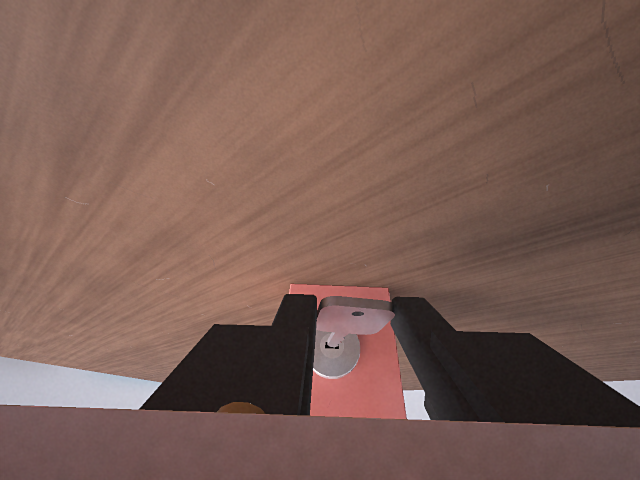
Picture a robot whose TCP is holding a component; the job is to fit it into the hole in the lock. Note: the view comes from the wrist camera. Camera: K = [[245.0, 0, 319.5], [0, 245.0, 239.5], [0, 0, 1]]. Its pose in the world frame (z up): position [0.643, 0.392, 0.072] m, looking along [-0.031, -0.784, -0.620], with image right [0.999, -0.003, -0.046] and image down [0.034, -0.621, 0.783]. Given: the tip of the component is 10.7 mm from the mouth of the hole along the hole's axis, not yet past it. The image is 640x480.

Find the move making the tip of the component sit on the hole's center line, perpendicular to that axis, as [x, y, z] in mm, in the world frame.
[0.0, 0.0, -2.5]

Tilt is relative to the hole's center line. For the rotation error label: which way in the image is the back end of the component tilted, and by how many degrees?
Right, 9°

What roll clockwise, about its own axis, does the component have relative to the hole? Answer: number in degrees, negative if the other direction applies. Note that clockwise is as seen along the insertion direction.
-1

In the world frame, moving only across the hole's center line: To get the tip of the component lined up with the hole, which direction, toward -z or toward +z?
-z

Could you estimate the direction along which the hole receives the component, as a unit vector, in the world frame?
[0.00, -1.00, 0.00]

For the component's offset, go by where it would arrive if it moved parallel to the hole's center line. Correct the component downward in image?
No

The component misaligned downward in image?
Yes

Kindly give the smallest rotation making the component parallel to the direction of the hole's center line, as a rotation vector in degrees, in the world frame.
[0, 0, 9]
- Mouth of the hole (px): (332, 345)
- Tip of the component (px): (332, 344)
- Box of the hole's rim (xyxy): [325, 342, 338, 348]
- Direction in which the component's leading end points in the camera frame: [-0.15, 0.61, 0.78]
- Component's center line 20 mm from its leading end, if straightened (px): (334, 330)
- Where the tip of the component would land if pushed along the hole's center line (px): (332, 350)
